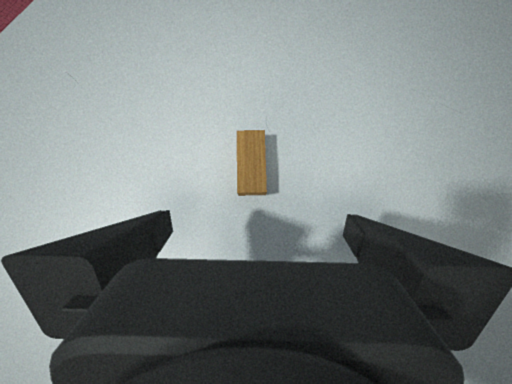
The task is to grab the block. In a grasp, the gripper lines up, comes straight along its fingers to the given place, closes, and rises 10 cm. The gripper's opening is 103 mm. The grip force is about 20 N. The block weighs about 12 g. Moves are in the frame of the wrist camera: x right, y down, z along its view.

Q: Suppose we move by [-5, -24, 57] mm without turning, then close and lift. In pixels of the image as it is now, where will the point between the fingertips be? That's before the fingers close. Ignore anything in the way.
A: [251, 185]

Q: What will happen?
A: It's held firmly, and lifts cleanly.
